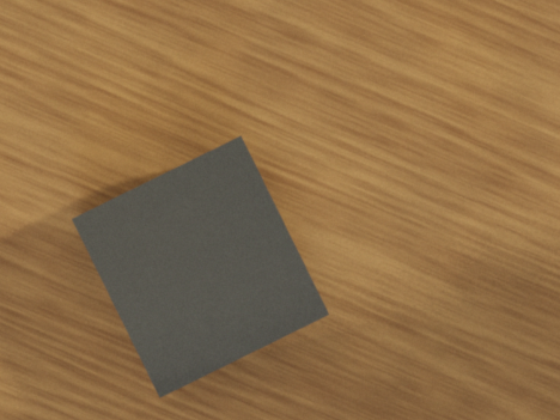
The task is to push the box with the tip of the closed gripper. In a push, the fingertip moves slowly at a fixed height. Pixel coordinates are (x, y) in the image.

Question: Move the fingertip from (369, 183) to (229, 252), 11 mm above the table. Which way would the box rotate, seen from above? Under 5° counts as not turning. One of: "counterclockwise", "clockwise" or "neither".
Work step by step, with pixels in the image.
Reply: In the image, it goes mostly left.
The center of mass is at (199, 267).
The push's line passes through the center of mass.
Pushing left, through the center of mass, slides it with almost no turn.
Answer: neither
